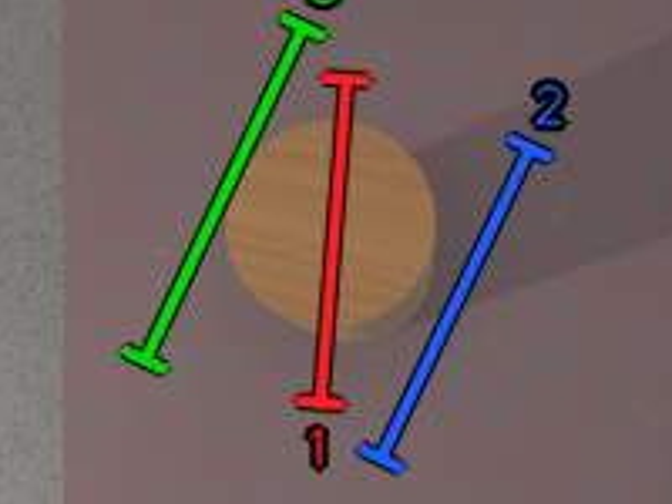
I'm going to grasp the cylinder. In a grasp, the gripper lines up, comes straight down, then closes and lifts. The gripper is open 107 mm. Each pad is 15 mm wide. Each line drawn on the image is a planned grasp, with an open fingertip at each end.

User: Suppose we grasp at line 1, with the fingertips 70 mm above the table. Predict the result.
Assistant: It's held firmly, and lifts cleanly.
